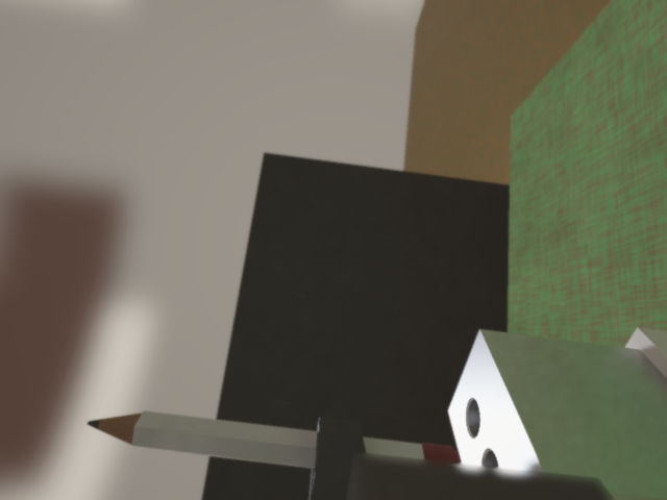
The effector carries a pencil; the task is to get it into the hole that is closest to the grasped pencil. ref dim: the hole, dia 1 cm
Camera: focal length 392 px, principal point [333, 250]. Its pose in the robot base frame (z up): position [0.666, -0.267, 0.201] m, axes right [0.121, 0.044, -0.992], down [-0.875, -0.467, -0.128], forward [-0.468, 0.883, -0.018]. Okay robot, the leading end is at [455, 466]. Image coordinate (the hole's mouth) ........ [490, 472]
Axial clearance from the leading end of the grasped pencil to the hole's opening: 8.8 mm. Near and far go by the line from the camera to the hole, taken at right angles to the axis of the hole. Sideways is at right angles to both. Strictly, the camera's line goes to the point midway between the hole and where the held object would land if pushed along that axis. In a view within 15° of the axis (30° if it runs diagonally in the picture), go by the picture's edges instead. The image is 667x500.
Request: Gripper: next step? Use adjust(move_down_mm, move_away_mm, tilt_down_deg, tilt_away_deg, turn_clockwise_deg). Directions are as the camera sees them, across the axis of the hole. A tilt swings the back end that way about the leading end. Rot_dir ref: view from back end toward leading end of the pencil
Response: adjust(0.4, 0.2, 0, 0, 0)
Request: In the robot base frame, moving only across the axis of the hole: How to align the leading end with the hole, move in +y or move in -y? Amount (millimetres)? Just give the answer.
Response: -y, 0.2 mm
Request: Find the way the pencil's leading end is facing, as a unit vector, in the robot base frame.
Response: [0.00, 0.00, -1.00]
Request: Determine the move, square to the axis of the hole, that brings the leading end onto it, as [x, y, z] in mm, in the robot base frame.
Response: [-0.4, -0.2, 0.0]
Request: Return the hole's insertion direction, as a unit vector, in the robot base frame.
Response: [0.00, 0.00, -1.00]
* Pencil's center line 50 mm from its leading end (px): [257, 442]
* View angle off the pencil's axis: 70.3 deg
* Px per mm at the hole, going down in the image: 4.6
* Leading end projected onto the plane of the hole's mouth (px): [490, 470]
